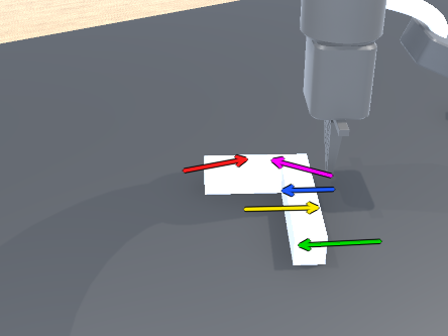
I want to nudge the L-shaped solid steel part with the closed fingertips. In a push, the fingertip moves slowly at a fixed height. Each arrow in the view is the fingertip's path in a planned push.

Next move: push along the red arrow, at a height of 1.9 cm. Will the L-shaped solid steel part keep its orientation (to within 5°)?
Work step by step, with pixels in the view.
The push goes from (184, 170) to (245, 159).
In the view, it goes mostly right.
The center of mass is at (279, 193). Projected to the push's height, it's at (279, 187).
The push's line passes above the center of mass.
Pushing right, above the center of mass, turns it clockwise.
Answer: No.
